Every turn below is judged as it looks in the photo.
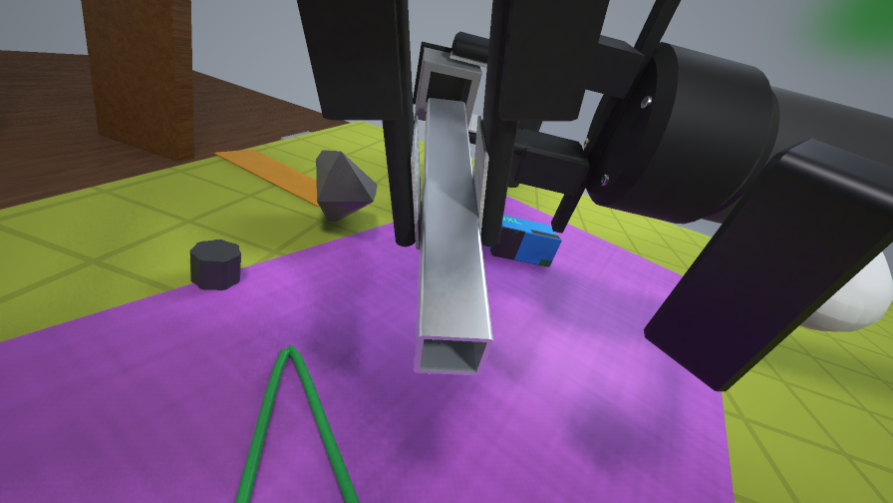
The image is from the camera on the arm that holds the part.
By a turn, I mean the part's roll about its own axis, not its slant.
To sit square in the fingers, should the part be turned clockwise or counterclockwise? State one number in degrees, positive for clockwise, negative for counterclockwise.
-6
